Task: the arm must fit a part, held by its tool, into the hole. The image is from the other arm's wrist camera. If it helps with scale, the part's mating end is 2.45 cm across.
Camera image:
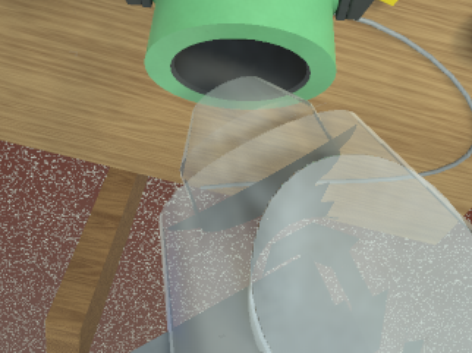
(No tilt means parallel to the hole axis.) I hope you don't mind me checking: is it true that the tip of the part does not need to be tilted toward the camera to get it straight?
No
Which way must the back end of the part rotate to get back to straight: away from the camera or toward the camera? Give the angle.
Away from the camera, 5°
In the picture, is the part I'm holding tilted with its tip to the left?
Yes
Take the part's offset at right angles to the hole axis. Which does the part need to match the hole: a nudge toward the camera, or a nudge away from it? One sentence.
It needs a nudge away from the camera.
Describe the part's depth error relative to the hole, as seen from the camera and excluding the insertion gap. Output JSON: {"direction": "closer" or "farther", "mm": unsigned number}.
{"direction": "closer", "mm": 1.9}
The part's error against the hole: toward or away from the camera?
Toward
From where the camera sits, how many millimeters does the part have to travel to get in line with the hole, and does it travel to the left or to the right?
1.7 mm, to the right
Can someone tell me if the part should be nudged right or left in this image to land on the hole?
It should be nudged right.
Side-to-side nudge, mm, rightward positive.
1.7 mm
